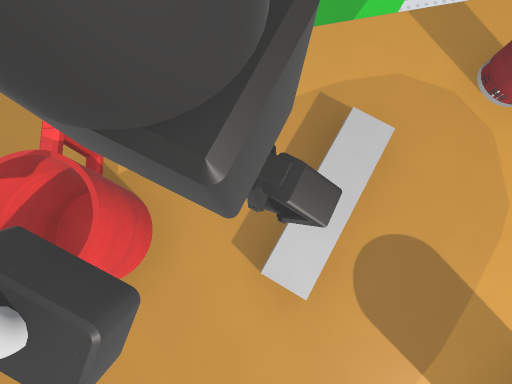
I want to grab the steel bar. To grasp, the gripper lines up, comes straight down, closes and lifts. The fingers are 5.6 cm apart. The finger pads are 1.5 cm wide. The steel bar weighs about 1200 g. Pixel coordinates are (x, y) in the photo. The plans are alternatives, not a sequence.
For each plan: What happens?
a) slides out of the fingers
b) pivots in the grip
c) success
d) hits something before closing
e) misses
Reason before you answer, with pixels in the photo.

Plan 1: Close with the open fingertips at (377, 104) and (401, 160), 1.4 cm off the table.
Way in: clear.
The fingers overlap it by 0.9 cm from their tips.
They meet a corner or a slope.
That's too steep for friction to hold.
Answer: a

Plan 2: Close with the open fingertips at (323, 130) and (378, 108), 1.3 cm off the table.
Way in: clear.
The fingers overlap it by 1.0 cm from their tips.
They meet a corner or a slope.
That's too steep for friction to hold.
Answer: a

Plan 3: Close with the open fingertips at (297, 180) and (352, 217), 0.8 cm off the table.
Way in: clear.
The fingers overlap it by 1.5 cm from their tips.
Width at the pads: 4.0 cm
Once gripped, the pads press on it about 5° from head-on.
Weight: about 1200 g
Center of mass: (328, 199), 0.1 cm horizontally from the middle of where it's gripped
The pads can hold that.
Answer: c

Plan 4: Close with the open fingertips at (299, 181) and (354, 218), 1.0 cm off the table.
Way in: clear.
The fingers overlap it by 1.3 cm from their tips.
Width at the pads: 4.0 cm
Once gripped, the pads press on it about 5° from head-on.
Weight: about 1200 g
Center of mass: (328, 199), 0.1 cm horizontally from the middle of where it's gripped
The pads can hold that.
Answer: c

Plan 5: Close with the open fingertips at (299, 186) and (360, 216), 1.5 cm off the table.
Way in: clear.
The fingers overlap it by 0.8 cm from their tips.
Width at the pads: 4.0 cm
Once gripped, the pads press on it head-on.
Weight: about 1200 g
Center of mass: (328, 199), 0.2 cm horizontally from the middle of where it's gripped
The pads can hold that.
Answer: c

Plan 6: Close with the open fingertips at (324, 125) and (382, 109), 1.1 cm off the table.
Way in: clear.
The fingers overlap it by 1.3 cm from their tips.
They meet a corner or a slope.
That's too steep for friction to hold.
Answer: a

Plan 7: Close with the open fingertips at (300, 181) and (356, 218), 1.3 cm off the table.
Way in: clear.
The fingers overlap it by 1.0 cm from their tips.
Width at the pads: 4.0 cm
Once gripped, the pads press on it about 5° from head-on.
Weight: about 1200 g
Center of mass: (328, 199), 0.0 cm horizontally from the middle of where it's gripped
The pads can hold that.
Answer: c
